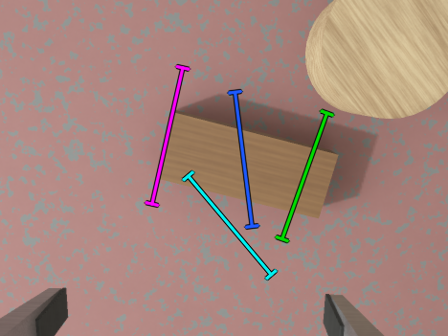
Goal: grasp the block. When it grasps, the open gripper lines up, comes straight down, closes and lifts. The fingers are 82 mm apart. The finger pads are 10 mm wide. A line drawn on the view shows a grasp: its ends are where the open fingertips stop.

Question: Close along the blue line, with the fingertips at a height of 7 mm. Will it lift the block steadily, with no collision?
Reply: Yes
